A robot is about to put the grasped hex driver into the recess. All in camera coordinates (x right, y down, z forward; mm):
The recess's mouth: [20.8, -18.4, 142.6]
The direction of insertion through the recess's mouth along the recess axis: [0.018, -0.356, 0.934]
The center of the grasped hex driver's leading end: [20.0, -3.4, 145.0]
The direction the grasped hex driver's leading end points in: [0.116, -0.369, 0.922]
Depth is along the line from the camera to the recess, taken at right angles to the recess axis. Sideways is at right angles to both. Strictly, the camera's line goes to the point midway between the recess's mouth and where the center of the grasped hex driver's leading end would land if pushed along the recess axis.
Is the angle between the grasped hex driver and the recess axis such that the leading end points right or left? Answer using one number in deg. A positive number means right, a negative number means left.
6
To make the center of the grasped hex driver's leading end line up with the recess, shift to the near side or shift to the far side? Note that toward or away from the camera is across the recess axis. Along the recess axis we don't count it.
Near side
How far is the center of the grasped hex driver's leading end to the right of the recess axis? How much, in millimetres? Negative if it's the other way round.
-7
